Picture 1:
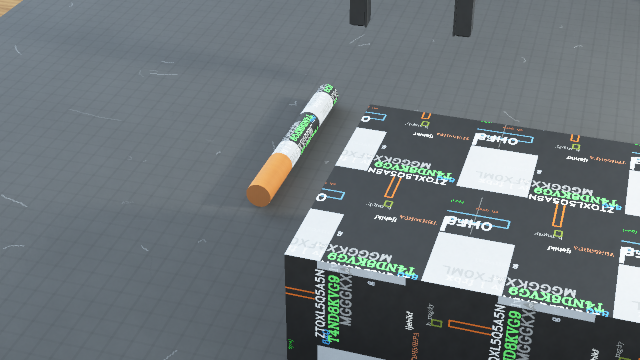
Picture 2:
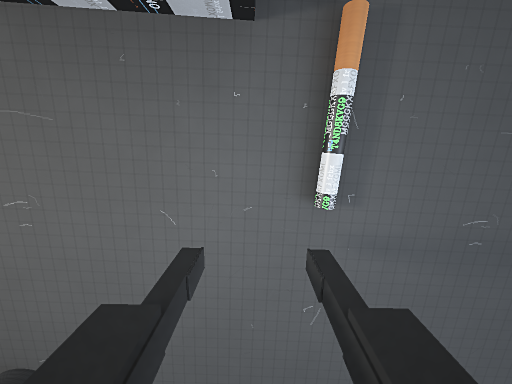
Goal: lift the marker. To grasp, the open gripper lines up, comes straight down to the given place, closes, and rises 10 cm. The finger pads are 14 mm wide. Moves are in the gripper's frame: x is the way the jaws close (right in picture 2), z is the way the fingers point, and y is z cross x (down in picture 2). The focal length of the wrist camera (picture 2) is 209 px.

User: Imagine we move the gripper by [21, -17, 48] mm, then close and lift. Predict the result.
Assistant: A finger hits the marker on the way in.
